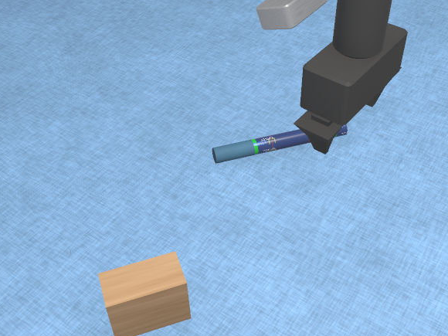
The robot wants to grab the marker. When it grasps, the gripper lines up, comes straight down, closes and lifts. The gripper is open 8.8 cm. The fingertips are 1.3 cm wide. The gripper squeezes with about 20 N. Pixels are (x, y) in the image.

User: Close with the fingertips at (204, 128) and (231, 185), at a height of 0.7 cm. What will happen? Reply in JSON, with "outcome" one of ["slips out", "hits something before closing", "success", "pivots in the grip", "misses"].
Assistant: {"outcome": "success"}
